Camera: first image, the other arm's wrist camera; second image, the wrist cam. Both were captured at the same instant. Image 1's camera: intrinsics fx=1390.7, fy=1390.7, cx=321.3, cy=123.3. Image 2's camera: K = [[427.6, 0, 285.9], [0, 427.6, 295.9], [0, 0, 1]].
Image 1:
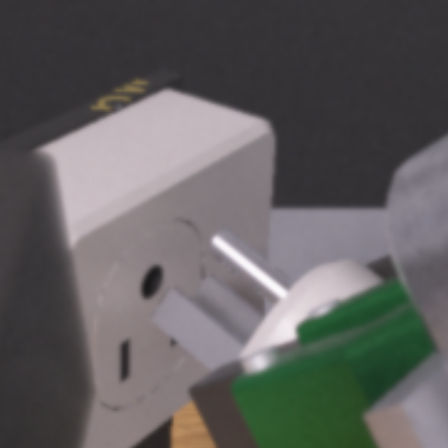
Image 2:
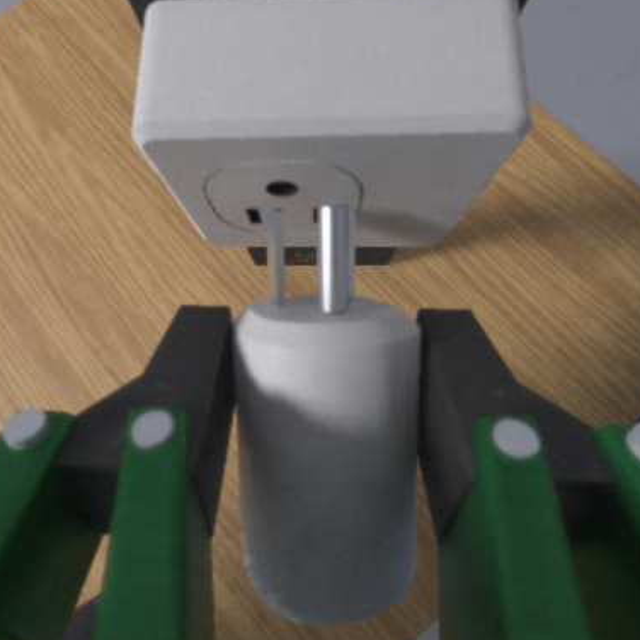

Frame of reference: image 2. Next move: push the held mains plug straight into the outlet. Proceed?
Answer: No. Tilt the held mains plug's tail end 22° toward the viewer, pivoting on its tip. Roll it 20° anticlockwise, as seen from its tail end. Move the held mains plug 6 mm to the left and 7 mm away from the viewer. Then push it straight in.
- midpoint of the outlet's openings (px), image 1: [151, 314]
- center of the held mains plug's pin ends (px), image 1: [196, 268]
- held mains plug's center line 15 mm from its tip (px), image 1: [269, 328]
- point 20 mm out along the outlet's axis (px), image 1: [257, 358]
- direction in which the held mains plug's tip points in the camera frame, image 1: [-0.77, -0.58, 0.27]
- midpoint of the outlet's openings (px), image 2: [284, 204]
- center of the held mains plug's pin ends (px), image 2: [319, 207]
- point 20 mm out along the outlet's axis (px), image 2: [281, 312]
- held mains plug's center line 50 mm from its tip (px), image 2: [322, 491]
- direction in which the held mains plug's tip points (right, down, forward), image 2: [-0.02, -0.99, -0.14]
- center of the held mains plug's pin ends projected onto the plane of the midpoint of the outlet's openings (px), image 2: [319, 186]
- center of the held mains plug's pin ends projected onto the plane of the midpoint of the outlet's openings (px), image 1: [177, 261]
